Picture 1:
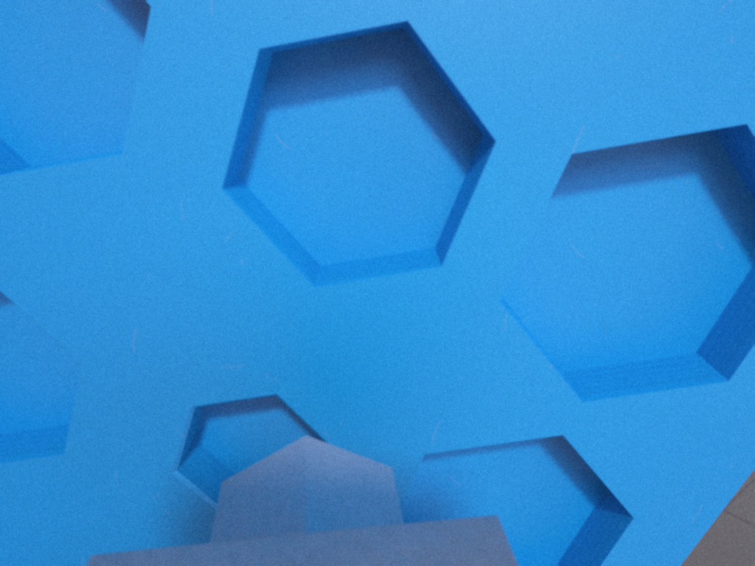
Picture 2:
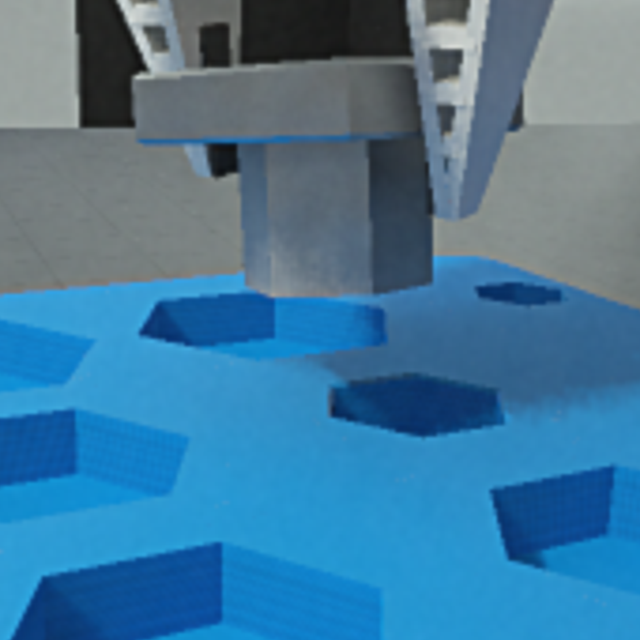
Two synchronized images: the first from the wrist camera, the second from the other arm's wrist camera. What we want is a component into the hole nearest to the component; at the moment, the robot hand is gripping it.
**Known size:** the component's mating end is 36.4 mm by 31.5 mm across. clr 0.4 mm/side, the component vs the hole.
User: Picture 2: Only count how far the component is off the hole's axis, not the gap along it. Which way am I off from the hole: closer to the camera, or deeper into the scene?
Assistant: Deeper into the scene.

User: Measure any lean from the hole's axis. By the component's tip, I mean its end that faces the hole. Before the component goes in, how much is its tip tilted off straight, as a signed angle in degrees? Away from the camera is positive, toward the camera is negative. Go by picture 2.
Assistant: -6°

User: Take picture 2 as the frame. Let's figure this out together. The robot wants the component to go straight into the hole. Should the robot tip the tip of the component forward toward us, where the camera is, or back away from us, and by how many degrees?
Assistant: Back away from us, 6 degrees.

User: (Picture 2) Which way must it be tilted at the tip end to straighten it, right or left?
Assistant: left

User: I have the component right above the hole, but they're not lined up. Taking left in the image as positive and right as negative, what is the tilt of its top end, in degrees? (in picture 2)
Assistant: 4°

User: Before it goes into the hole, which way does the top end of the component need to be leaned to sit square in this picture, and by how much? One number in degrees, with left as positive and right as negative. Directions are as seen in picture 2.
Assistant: -4°

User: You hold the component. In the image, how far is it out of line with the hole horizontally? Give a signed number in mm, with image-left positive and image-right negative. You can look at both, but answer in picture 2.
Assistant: +16.1 mm

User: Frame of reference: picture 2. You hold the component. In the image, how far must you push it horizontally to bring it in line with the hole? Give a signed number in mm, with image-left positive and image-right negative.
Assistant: -16.1 mm

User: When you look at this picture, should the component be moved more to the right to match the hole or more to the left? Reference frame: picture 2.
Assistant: right
